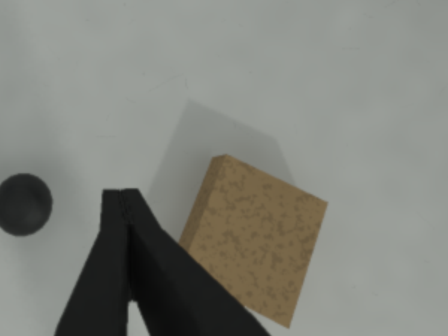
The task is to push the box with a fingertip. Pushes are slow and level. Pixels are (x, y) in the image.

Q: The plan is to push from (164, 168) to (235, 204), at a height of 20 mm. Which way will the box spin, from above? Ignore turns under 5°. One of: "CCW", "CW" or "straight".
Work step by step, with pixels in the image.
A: In the image, it goes mostly right.
The center of mass is at (246, 233).
The push's line passes above the center of mass.
Pushing right, above the center of mass, turns it clockwise.
Answer: CW
